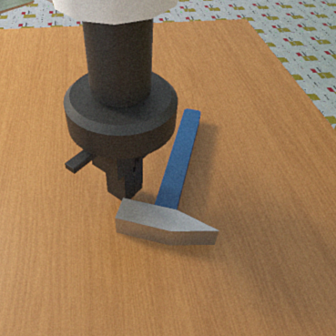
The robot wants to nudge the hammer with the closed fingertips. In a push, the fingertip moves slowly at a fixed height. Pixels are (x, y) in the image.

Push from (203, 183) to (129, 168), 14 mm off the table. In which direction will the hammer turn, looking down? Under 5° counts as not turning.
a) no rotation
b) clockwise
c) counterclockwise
c
